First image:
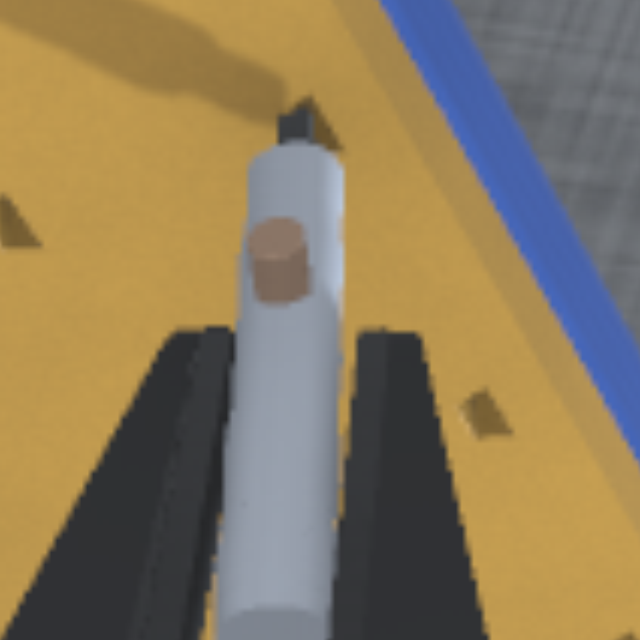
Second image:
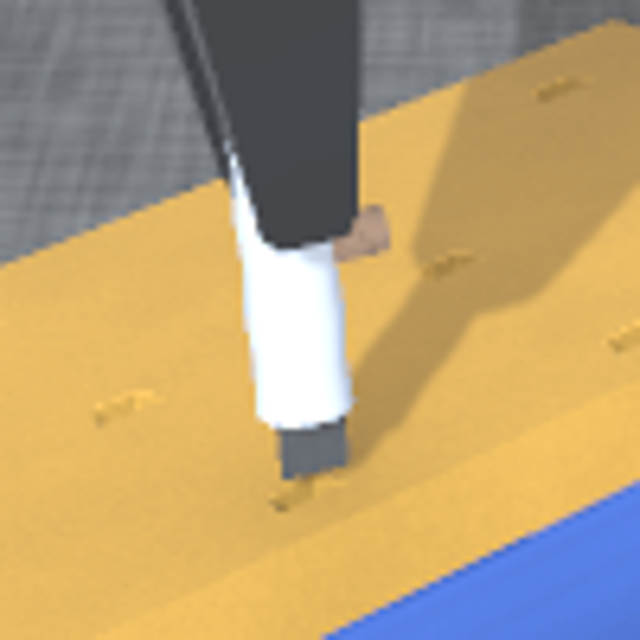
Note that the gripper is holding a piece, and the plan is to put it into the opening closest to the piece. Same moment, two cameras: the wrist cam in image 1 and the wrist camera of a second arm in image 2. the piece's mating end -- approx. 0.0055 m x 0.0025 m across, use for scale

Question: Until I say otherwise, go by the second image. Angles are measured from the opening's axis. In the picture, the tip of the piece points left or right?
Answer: left

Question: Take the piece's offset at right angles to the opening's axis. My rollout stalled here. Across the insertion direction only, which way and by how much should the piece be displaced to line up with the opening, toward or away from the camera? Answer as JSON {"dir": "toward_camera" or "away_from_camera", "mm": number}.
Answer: {"dir": "toward_camera", "mm": 1}

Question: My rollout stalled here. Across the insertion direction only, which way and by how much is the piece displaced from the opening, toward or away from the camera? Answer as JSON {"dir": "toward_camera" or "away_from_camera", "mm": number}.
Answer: {"dir": "away_from_camera", "mm": 1}

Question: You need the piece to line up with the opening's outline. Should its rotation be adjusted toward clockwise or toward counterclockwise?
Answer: It should be adjusted toward counterclockwise.

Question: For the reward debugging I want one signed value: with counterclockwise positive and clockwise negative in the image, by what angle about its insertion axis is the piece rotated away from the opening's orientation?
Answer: -19°

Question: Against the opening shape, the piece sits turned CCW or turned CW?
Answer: CW

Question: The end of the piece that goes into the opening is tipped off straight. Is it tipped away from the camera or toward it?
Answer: away

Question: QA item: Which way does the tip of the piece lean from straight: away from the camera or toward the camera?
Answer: The tip leans 3° away from the camera.

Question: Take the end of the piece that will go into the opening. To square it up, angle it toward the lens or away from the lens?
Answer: Toward the lens

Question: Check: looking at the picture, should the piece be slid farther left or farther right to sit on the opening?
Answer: Farther left
